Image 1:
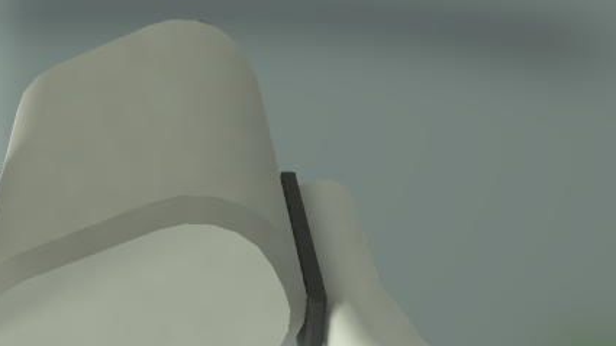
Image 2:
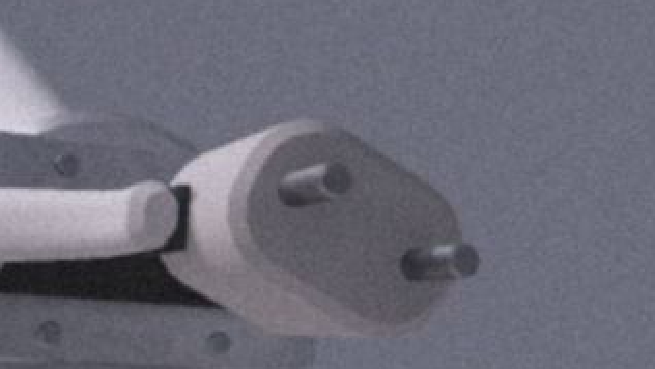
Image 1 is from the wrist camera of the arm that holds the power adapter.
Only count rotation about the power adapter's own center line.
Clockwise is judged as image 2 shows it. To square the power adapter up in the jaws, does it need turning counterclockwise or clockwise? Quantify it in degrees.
counterclockwise, 25.2°
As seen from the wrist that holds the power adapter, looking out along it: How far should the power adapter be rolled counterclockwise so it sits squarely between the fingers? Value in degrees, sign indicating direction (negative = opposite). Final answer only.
-25.2
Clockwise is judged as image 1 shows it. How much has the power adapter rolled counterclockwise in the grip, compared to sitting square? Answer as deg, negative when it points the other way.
25.2
